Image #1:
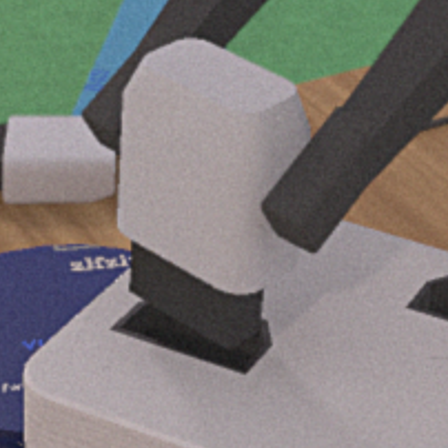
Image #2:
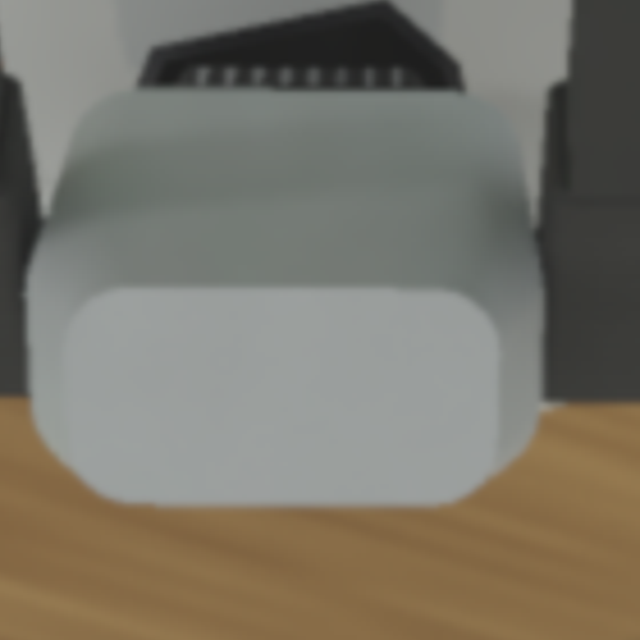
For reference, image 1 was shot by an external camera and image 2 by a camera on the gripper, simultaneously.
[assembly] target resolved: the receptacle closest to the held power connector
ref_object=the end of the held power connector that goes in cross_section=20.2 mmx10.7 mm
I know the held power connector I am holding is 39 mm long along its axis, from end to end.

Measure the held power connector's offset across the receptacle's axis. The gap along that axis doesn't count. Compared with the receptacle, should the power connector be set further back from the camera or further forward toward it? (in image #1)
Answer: Further back

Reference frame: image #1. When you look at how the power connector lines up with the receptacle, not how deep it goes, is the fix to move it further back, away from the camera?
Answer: Yes

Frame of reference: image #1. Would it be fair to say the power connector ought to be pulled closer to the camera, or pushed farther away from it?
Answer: pushed

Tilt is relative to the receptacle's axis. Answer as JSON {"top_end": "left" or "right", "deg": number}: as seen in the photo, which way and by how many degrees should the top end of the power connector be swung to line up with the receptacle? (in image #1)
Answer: {"top_end": "left", "deg": 2}

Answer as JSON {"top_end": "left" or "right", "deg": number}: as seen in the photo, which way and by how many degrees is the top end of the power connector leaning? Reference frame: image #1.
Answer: {"top_end": "right", "deg": 2}

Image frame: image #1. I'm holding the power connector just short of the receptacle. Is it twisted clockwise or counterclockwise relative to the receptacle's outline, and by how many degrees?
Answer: Clockwise, 13 degrees.

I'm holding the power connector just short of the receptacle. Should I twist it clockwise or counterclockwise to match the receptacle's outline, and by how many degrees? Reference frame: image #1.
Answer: Counterclockwise, 13 degrees.
